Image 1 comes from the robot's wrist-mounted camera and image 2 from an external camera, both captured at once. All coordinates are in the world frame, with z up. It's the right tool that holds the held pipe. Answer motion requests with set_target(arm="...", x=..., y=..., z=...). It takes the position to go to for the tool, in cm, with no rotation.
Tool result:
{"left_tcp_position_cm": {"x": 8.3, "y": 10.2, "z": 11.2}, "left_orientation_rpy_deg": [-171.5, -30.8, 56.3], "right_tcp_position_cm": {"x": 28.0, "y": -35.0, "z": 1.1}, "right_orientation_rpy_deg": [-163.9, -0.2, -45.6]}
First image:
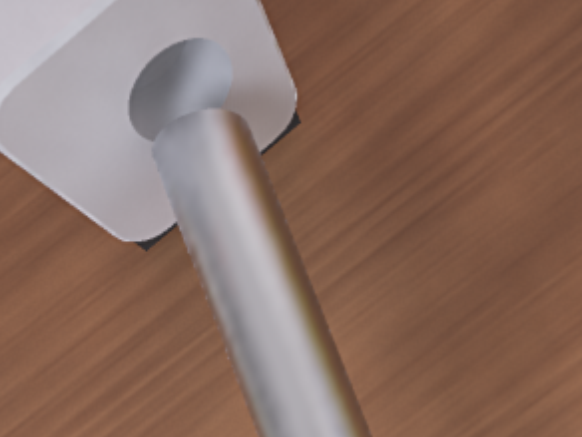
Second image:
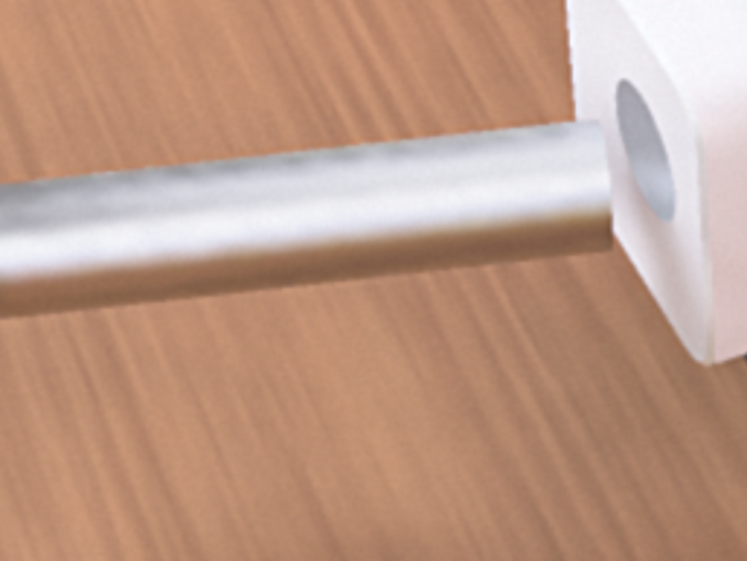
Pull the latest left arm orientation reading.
[-171.5, -30.8, 56.3]
